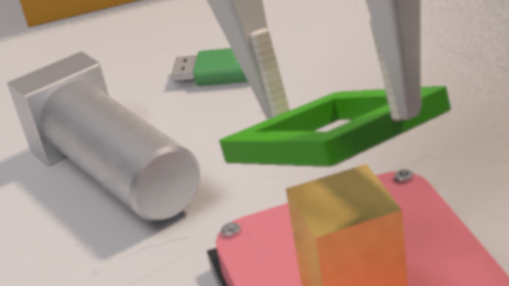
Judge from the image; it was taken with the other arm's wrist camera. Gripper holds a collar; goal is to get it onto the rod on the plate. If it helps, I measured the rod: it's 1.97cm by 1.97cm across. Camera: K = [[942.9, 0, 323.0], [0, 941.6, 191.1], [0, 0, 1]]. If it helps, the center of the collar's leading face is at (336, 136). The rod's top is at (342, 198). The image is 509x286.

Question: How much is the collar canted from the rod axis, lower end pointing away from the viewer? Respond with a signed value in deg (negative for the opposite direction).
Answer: -20

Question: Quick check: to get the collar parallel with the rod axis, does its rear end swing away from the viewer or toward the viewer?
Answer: Toward

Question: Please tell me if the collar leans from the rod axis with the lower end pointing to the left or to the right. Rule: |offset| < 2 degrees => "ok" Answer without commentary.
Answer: Right

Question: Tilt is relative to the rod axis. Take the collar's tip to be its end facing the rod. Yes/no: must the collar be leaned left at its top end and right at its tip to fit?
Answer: no

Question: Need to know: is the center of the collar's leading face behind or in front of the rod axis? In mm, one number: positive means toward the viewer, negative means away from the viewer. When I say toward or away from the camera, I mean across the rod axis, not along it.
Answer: -1.8

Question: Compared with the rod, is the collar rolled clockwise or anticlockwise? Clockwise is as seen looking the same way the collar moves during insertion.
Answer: Anticlockwise

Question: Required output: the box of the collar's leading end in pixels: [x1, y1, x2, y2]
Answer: [222, 109, 455, 168]

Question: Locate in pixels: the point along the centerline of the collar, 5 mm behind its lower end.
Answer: (331, 114)

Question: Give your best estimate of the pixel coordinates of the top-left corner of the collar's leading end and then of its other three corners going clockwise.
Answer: (222, 163), (340, 112), (455, 109), (331, 168)

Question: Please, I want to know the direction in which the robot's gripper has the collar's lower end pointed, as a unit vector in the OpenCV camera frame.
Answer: [0.24, 0.93, 0.26]

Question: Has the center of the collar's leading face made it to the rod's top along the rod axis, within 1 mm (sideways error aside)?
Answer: No

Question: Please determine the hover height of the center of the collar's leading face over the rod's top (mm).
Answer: 15.0

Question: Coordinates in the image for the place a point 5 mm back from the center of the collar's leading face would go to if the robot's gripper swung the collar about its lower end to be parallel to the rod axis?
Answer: (334, 116)

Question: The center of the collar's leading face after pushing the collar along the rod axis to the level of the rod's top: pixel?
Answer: (343, 193)
